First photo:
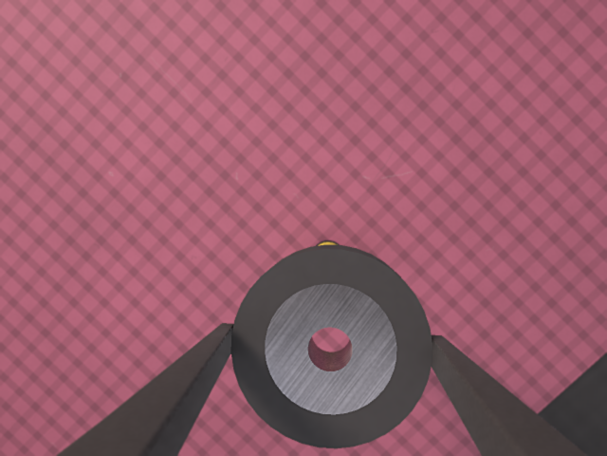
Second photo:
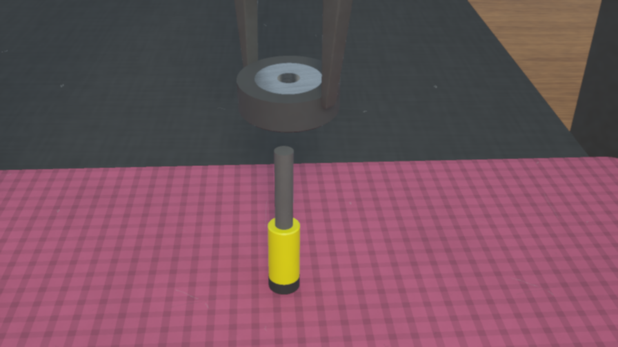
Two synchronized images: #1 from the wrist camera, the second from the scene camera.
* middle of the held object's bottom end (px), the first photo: (331, 332)
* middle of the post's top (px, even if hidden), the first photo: (330, 299)
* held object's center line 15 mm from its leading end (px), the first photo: (330, 348)
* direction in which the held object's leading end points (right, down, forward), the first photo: [0.07, -0.04, 1.00]
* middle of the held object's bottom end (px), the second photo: (289, 107)
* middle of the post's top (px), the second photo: (283, 150)
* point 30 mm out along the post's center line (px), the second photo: (283, 95)
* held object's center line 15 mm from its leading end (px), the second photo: (288, 79)
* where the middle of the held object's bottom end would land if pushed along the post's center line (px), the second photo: (288, 148)
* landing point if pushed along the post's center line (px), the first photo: (329, 309)
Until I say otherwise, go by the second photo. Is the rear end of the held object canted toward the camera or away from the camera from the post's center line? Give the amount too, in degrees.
toward, 4°
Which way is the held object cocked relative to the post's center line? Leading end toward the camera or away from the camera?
away
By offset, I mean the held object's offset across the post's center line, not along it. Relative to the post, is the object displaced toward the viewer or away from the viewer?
Away from the viewer
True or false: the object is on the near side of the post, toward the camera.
False
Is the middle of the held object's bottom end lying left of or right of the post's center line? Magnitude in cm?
right, 0.3 cm
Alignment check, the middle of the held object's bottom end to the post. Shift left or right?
left
